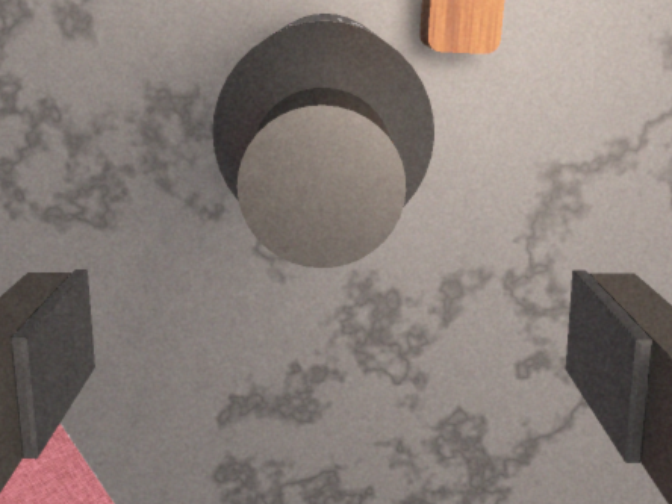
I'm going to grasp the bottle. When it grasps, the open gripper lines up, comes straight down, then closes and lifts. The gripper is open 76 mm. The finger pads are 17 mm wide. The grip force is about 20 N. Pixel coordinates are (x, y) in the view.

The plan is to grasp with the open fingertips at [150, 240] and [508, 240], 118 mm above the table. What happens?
It slips out as the fingers close.
